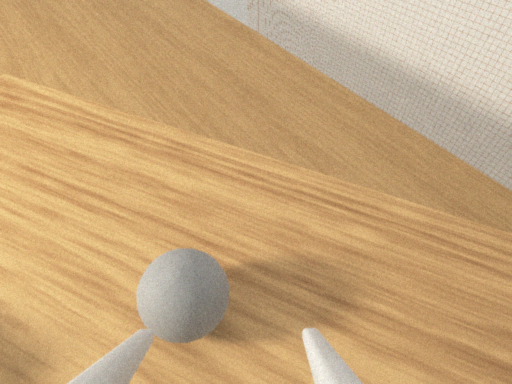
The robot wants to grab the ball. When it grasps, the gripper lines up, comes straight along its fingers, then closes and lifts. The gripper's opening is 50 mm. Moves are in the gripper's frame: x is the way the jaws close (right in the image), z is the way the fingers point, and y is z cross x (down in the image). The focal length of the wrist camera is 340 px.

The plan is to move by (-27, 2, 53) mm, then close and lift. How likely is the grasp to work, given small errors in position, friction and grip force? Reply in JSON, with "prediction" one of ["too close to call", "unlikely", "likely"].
{"prediction": "likely"}
